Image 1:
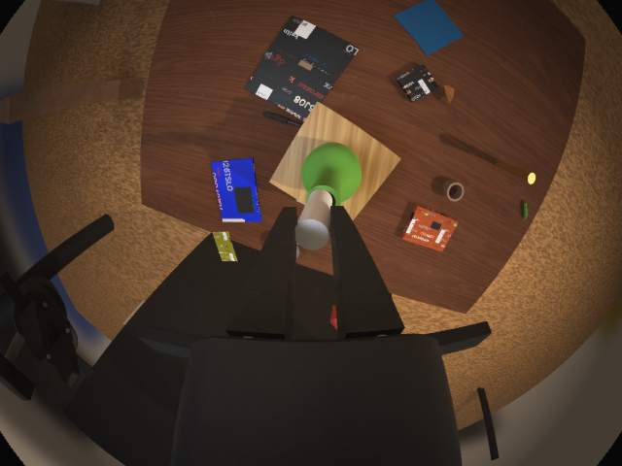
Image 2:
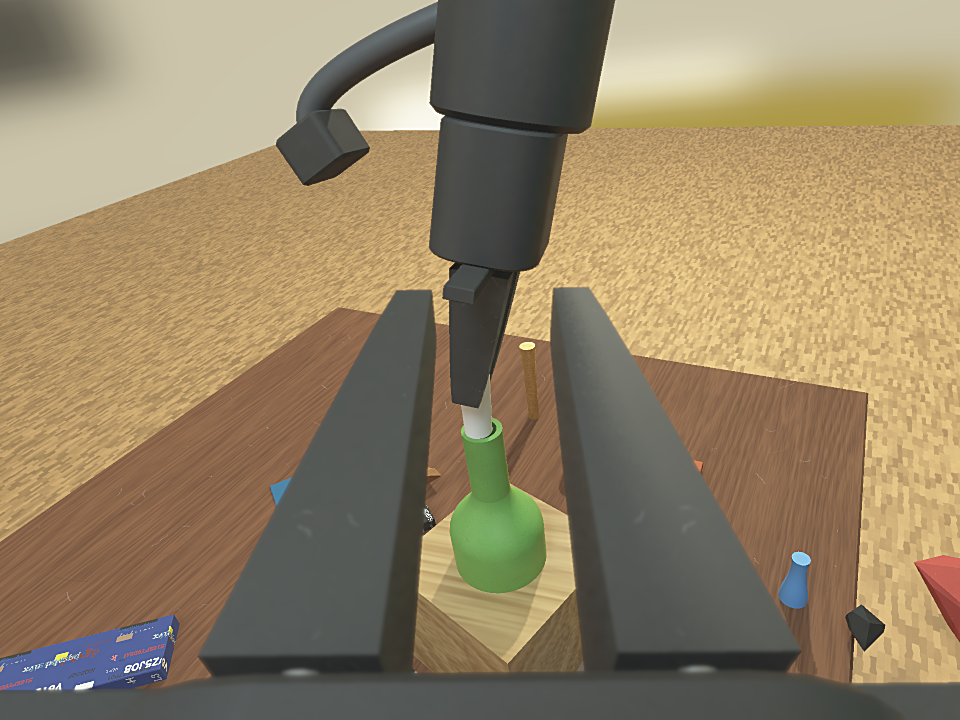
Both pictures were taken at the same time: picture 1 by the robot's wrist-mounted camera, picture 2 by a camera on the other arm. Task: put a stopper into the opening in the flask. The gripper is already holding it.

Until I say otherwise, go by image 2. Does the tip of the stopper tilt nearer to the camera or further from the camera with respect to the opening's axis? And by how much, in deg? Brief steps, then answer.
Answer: Tip at x=478, y=430
10 mm back along its center line: x=477, y=415
If it were straight, that would be at x=476, y=415
The difference has a component of 0.0 px nearer to the camera
At about 1.1 px/mm, that's 0.0 / 1.1 = 0.0 mm
Its back end leans asin(0.0 / 10) = 0° that way
=> 0°
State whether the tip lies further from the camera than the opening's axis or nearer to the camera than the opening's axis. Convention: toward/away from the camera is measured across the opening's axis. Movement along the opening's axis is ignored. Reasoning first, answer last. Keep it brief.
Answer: Image 2: tip at x=478, y=430, opening at x=481, y=429
Image 1: tip at x=320, y=200, opening at x=322, y=202
Let g be the gap along the axis, d the offset away from image 2's camera, and s the offset to the right in image 2
s ≈ -1.8 mm
In image 2 it looks -0.2 mm out along the axis: 0.79 g + 0.61 d = -0.2
In image 1 it looks -1.8 mm across the axis (right is positive): 0.85 d + 0.53 s = -1.8
Solving: g = 0.5 mm, d = -1.0 mm
=> nearer
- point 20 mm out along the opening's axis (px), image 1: x=319, y=214
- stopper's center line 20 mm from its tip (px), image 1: x=317, y=213
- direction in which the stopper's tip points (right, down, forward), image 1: [0.14, -0.51, 0.85]
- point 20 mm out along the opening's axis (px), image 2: x=477, y=399
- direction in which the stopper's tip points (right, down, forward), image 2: [0.07, 0.85, 0.52]
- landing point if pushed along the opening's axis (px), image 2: x=478, y=430
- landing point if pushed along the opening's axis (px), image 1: x=320, y=199
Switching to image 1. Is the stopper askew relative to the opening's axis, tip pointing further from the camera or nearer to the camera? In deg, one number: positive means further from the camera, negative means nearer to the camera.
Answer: -2
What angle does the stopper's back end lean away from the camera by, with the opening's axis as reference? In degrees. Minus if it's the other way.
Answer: 2
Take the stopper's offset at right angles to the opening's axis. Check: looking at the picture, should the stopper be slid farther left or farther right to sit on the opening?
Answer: Farther right
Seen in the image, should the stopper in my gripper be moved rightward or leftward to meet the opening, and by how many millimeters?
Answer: Rightward, 1.8 mm
